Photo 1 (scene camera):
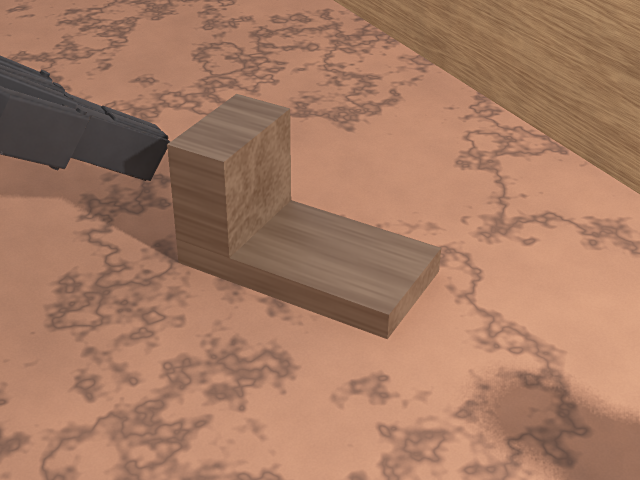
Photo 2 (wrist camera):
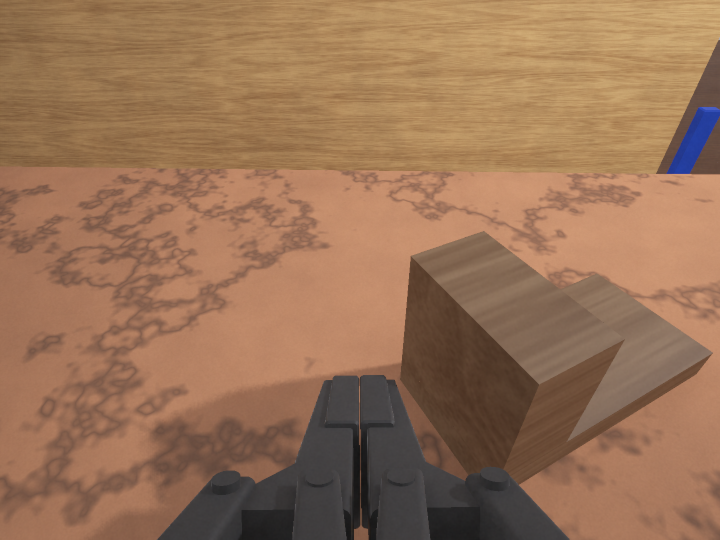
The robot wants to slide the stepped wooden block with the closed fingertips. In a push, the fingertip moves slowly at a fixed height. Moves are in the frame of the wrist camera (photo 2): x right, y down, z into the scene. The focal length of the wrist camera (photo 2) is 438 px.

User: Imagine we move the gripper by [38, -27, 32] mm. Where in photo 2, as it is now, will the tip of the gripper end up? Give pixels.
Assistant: [463, 313]

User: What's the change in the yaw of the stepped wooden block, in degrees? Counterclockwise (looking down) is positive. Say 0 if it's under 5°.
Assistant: -16

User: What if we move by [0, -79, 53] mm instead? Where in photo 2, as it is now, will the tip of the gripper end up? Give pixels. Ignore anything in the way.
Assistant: [359, 183]

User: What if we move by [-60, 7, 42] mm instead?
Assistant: [205, 399]

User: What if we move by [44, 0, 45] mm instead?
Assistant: [471, 378]
